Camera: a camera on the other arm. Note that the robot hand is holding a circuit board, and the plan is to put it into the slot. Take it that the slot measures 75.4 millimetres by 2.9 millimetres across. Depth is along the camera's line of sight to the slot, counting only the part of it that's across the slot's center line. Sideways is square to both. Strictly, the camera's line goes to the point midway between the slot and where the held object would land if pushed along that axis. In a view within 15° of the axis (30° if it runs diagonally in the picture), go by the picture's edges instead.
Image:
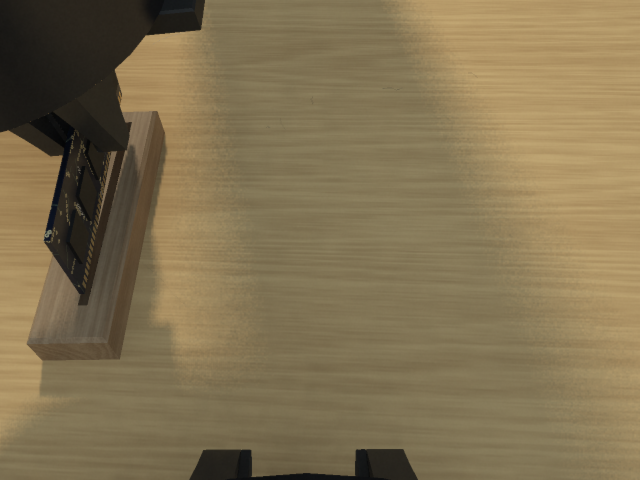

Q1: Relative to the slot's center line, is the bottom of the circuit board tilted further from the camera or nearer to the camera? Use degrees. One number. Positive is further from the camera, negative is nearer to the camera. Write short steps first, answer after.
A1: Bottom at (102, 186)
20 mm back along its center line: (87, 150)
If it were straight, that would be at (80, 142)
The difference has a component of 8.9 px nearer to the camera
At about 2.37 px/mm, that's 8.9 / 2.37 = 3.8 mm
Its top leans asin(3.8 / 20) = 11° that way, so its bottom points further from the camera
Final answer: 11
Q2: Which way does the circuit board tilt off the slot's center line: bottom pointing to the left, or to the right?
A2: Left
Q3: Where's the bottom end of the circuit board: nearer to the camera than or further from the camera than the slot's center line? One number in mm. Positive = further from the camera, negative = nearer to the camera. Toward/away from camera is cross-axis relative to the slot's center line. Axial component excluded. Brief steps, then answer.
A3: Bottom at (102, 186), slot at (107, 204)
Gap along the axis ≈ 7.6 mm
Pushed straight in, it lands at (110, 201)
Its miss has a component of 2.1 px further from the camera
Scale that way ≈ 2.26 px/mm
Offset = 2.1 / 2.26 = 0.9 mm
Final answer: 0.9
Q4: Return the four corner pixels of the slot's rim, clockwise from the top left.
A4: (123, 123), (131, 122), (87, 304), (77, 304)
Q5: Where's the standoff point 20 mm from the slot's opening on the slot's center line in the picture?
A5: (86, 163)
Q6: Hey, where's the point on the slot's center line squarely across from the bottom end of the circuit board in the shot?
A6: (100, 189)
